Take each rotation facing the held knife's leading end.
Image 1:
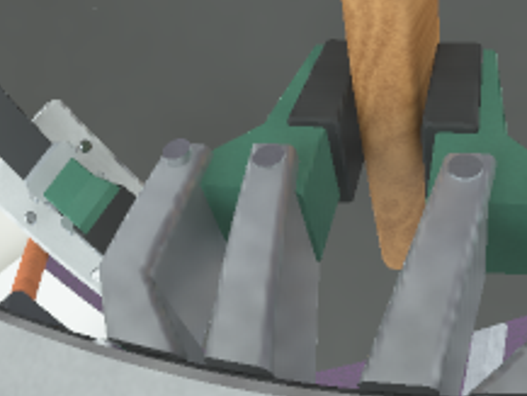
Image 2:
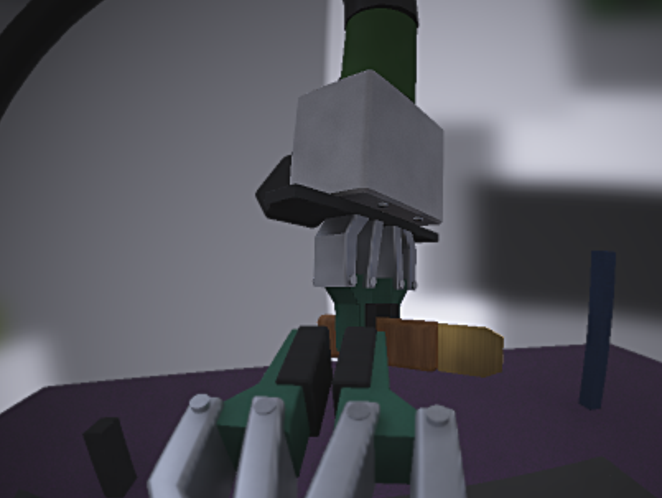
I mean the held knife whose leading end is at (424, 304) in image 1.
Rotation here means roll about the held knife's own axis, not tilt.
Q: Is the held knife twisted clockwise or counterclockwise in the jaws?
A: counterclockwise
